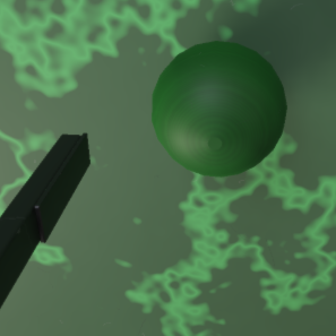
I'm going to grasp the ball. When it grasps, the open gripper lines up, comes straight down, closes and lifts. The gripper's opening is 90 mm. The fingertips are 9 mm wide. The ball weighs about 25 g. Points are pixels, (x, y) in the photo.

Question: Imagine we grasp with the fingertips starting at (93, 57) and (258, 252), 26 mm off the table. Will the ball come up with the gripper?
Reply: No.
